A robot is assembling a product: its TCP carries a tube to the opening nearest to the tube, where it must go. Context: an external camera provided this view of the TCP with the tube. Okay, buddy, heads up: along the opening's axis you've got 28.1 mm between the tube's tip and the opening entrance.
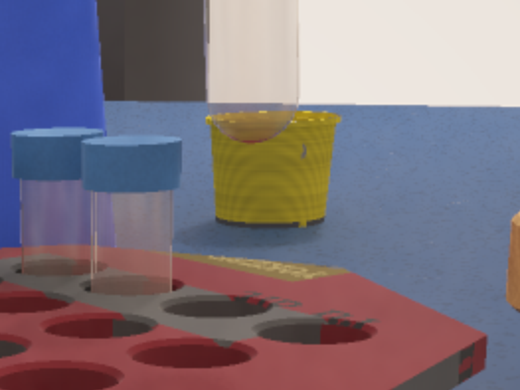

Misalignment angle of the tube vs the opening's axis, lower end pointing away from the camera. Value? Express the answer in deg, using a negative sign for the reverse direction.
2
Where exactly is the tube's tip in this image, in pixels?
[253, 141]
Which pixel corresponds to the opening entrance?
[215, 305]
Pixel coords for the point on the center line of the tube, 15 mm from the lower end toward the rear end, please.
[251, 48]
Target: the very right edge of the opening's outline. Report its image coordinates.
[268, 306]
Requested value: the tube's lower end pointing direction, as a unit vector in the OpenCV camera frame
[0.08, 0.94, 0.33]
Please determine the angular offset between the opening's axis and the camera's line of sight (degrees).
78
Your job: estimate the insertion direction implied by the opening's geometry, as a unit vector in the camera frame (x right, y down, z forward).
[0.03, 0.95, 0.31]
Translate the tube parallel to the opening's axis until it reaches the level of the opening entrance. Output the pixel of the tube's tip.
[249, 308]
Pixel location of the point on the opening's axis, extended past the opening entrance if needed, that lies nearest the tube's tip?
[218, 141]
